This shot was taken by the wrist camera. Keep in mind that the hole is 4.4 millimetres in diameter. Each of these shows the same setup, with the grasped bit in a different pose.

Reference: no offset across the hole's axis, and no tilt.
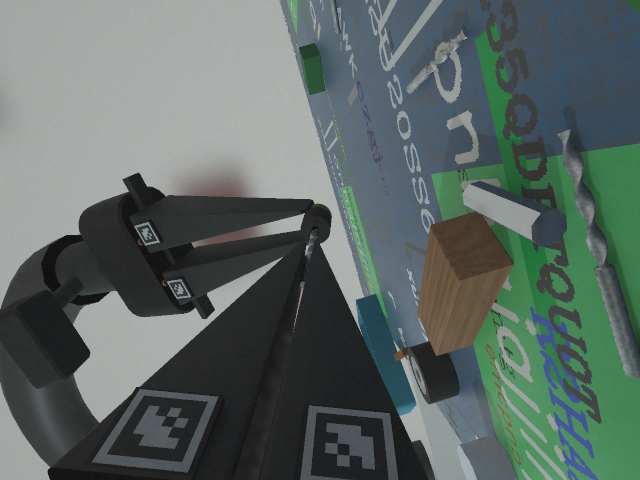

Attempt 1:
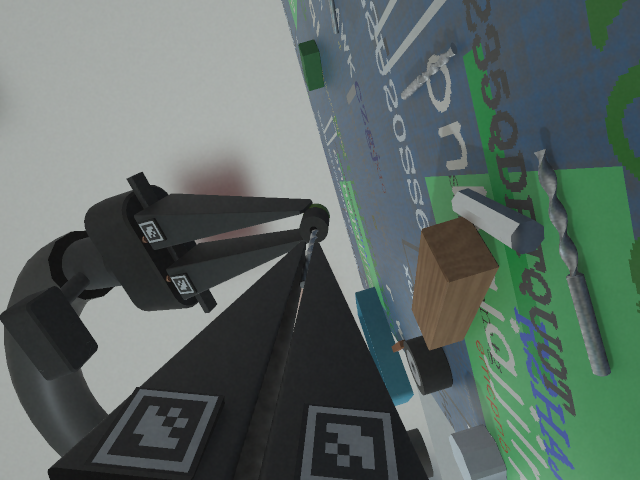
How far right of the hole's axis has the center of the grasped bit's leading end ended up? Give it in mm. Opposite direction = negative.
1

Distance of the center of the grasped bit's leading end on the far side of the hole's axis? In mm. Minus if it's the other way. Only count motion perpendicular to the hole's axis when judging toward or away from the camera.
-3

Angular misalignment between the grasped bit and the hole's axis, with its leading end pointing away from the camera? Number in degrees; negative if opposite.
1

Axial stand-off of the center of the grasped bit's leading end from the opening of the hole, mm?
8 mm

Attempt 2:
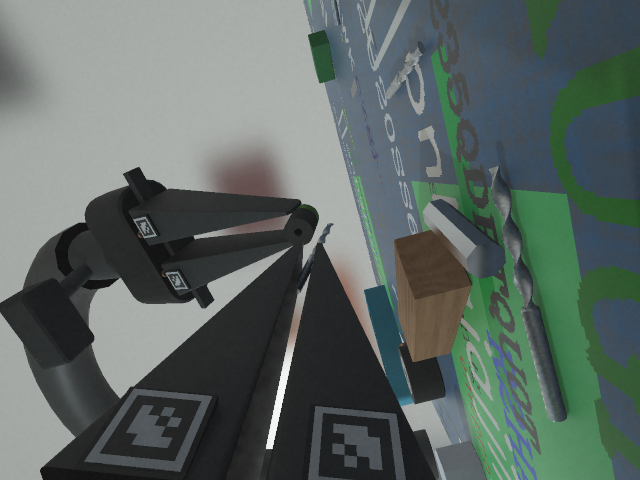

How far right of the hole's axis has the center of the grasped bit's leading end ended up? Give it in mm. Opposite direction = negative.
15

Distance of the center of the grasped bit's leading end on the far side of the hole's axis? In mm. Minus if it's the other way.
-11

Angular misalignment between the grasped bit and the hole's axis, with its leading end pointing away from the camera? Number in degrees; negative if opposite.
-7

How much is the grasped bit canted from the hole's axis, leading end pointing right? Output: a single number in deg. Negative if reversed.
5

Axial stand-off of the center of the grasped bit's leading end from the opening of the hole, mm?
0 mm
